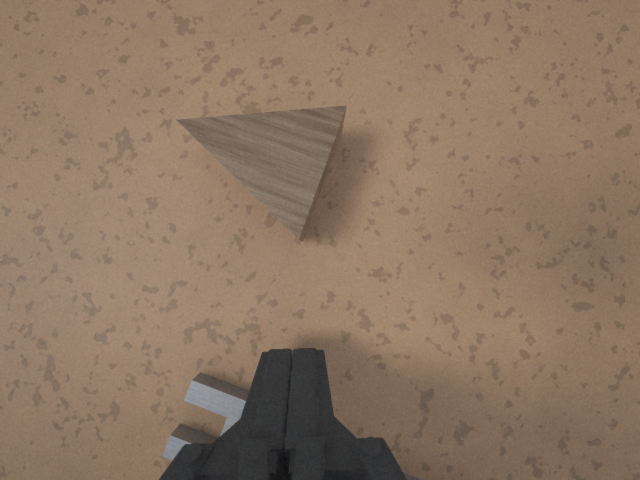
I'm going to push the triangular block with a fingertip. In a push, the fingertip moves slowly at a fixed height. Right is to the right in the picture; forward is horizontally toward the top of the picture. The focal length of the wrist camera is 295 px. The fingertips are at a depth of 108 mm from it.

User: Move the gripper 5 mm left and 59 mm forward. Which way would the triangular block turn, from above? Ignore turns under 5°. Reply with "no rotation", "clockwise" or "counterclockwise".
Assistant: counterclockwise

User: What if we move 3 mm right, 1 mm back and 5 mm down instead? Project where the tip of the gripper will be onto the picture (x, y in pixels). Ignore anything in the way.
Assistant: [303, 363]

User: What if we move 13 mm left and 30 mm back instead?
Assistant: [256, 450]
